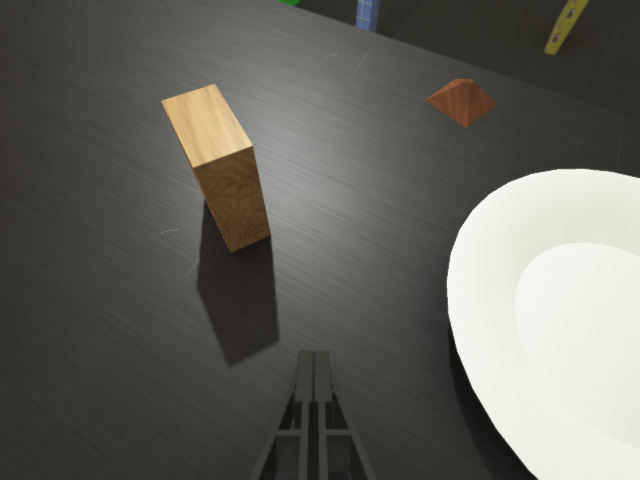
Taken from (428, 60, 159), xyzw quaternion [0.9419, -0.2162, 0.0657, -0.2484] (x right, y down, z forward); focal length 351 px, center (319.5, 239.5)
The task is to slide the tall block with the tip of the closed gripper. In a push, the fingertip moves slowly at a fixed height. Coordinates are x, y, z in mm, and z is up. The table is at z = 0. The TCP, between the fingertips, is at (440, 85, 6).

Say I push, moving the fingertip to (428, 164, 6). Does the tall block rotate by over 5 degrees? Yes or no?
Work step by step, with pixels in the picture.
The push goes from (313, 362) to (224, 228).
In the picture, it goes mostly up.
The center of mass is at (223, 177). Projected to the push's height, it's at (234, 209).
The push's line passes left of the center of mass.
Pushing up, left of the center of mass, turns it clockwise.
Answer: Yes

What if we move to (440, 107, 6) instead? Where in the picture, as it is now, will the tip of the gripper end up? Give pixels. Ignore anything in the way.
(292, 317)

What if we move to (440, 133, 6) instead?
(271, 269)

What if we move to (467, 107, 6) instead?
(345, 292)

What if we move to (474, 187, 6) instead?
(290, 166)
